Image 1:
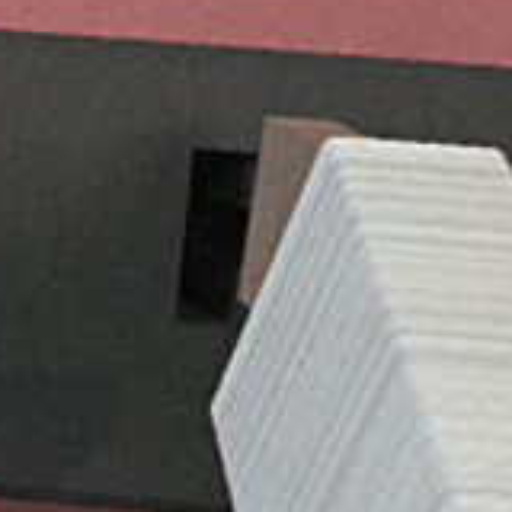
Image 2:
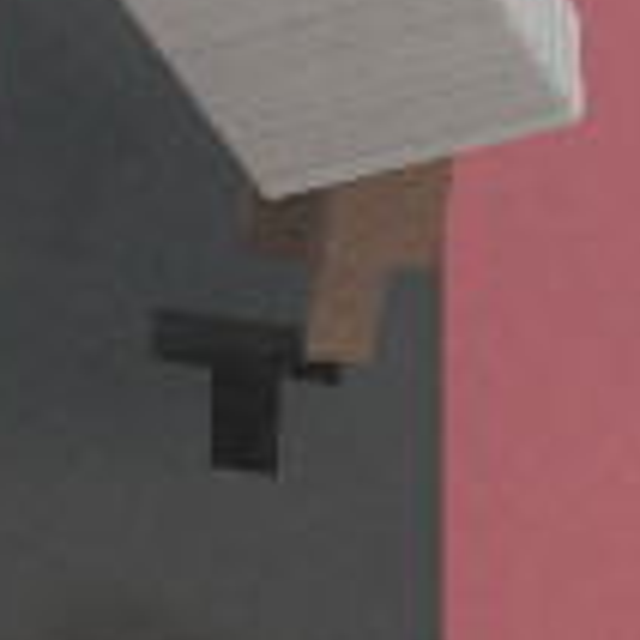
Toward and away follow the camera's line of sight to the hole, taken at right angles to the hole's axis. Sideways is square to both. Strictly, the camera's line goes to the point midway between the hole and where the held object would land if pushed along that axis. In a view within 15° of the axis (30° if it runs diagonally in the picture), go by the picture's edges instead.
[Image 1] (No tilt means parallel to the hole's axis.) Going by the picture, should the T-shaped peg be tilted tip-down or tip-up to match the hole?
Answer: tip-down

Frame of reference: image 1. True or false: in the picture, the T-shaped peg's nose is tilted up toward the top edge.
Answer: True

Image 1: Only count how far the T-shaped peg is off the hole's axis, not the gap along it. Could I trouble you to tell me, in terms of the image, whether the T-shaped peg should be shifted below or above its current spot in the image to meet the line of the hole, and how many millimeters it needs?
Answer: Below, 3.8 mm
